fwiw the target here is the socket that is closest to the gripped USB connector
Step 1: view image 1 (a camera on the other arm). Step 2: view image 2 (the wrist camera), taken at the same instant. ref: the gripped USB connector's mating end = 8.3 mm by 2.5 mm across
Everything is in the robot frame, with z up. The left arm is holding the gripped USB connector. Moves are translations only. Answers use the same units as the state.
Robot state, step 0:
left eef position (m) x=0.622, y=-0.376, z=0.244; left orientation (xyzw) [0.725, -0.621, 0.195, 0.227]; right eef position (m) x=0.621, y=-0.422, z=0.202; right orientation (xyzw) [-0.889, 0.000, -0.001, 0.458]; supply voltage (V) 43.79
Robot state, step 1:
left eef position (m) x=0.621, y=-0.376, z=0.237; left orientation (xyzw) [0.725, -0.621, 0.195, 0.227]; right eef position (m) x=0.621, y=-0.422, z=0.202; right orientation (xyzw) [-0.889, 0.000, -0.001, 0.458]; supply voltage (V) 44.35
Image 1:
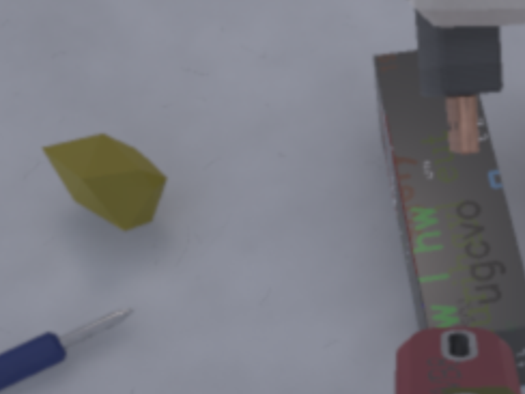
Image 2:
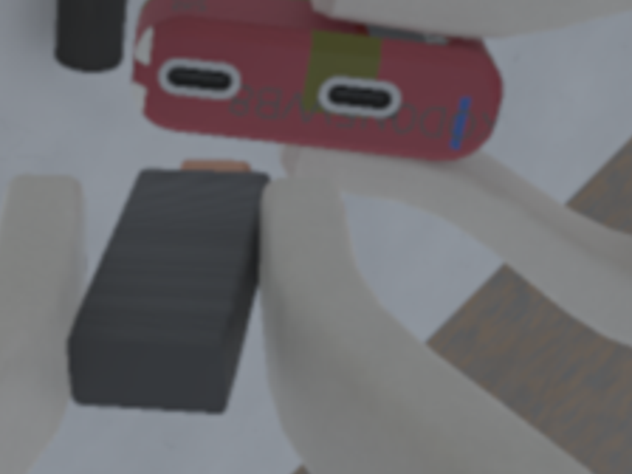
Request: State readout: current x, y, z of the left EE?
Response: x=0.621, y=-0.376, z=0.237
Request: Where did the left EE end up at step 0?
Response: x=0.622, y=-0.376, z=0.244
